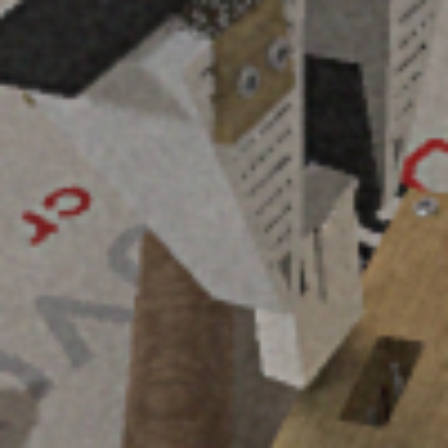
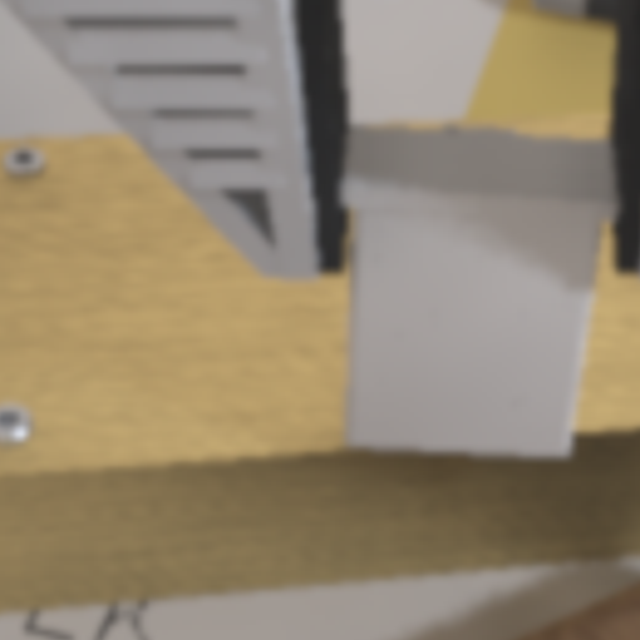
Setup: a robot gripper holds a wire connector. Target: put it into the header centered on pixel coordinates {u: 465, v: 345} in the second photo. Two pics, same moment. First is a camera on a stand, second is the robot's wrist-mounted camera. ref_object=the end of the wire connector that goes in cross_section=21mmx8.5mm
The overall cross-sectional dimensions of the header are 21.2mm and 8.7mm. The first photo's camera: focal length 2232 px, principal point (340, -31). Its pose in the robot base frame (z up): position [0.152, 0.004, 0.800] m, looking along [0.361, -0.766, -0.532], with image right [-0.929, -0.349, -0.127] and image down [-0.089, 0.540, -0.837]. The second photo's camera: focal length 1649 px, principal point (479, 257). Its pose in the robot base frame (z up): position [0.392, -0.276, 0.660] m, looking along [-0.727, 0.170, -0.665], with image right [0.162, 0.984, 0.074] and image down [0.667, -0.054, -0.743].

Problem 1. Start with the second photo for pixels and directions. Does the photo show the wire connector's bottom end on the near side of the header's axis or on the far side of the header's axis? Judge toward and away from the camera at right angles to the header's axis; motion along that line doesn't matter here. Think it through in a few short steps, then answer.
The second photo: bottom at (457, 422), header at (465, 345)
The first photo: bottom at (314, 343), header at (382, 380)
Let g be the gap along the axis, d the offset away from the second photo's camera, and s the offset to the right in the second photo
s ≈ -0.1 mm
In the second photo it looks -7.3 mm out along the axis: 0.71 g + 0.7 d = -7.3
In the first photo it looks 8.1 mm out along the axis: 0.74 g - 0.42 d - 0.53 s = 8.1
Solving: g = 3.1 mm, d = -13.6 mm
=> Near side
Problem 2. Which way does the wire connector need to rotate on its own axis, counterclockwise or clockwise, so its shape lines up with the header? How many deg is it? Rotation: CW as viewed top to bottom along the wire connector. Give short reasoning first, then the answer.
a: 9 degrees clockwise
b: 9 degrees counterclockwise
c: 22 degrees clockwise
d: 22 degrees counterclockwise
Across its bottom, its midline runs from (346, 416) to (567, 427)
Matched to the header, that would run from (346, 429) to (564, 415)
So it's rolled about 9° clockwise
=> b
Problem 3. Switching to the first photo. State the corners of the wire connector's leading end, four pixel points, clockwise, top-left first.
(323, 297), (365, 312), (304, 390), (261, 375)
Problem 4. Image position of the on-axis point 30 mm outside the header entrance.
(360, 243)
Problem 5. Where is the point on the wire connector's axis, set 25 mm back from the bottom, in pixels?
(302, 232)
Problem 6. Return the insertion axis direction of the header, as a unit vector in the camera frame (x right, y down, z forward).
[0.13, 0.84, 0.53]
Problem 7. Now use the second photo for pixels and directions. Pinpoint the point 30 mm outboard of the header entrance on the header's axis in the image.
(487, 107)
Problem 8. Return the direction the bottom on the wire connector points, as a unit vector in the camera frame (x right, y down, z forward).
[-0.08, 0.78, 0.62]
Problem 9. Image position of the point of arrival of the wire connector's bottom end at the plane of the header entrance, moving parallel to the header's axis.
(454, 444)
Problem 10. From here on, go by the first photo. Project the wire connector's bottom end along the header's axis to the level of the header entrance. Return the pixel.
(316, 356)
